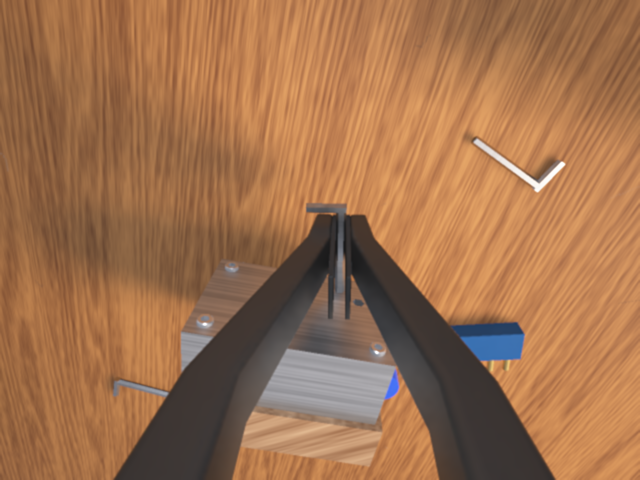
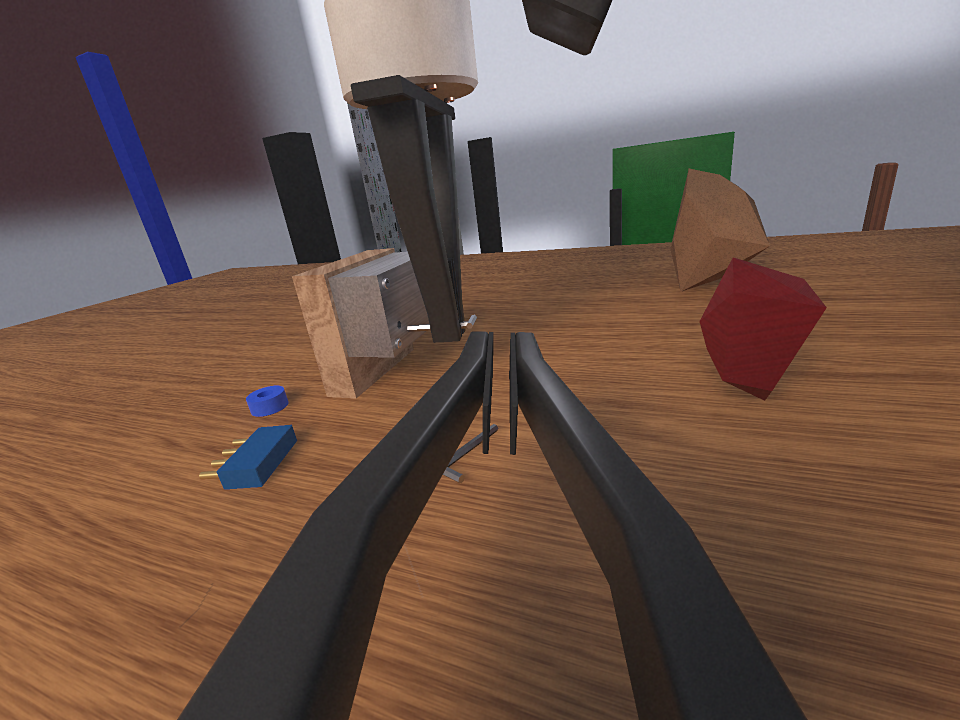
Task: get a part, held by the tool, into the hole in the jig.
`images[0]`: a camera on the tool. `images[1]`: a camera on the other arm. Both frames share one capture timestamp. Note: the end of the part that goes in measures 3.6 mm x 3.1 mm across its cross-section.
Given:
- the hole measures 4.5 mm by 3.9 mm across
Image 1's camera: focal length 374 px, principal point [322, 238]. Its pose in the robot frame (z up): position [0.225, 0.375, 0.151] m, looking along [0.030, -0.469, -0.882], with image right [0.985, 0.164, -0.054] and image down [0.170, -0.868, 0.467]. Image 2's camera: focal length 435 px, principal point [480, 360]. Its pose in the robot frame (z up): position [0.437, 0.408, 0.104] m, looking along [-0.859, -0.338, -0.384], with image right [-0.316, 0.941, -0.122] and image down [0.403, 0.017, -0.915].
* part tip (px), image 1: [339, 291]
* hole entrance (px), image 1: [358, 302]
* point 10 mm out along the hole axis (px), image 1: [364, 281]
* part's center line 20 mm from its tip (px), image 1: [340, 245]
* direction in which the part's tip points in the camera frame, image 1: [0.00, 0.88, 0.47]
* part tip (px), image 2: [408, 328]
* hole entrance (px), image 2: [399, 324]
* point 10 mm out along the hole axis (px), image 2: [416, 324]
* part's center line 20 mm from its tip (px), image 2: [443, 326]
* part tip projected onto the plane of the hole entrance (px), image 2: [407, 328]
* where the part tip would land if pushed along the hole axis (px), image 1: [339, 291]

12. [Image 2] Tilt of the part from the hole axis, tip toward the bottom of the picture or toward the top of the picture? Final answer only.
down

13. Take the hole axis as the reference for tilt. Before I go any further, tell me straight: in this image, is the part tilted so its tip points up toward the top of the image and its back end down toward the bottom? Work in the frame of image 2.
No

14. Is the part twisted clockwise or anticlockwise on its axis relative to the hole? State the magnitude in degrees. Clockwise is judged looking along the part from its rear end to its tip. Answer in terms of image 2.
Can't tell exactly from this view: probably between 30 degrees clockwise and 4 degrees anticlockwise. I'd look again from closer, or from another side.

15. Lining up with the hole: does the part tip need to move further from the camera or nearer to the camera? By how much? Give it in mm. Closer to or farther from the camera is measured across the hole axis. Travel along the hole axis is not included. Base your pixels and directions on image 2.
8.5 mm nearer

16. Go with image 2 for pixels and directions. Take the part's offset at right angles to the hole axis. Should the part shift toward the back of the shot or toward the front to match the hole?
Toward the front

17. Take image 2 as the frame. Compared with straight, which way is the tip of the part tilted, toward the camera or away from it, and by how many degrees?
Toward the camera, 9°

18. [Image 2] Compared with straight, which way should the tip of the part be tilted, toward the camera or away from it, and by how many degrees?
Away from the camera, 9°
